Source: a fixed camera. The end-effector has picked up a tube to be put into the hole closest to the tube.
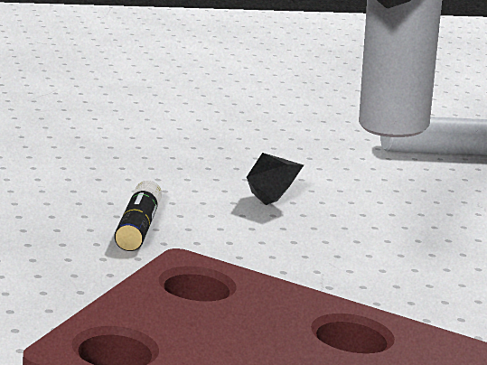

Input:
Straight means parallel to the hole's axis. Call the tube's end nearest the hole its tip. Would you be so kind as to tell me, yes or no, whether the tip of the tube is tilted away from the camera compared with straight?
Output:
Yes
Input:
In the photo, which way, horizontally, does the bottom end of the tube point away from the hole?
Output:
Right
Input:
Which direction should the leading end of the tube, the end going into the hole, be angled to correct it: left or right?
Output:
left
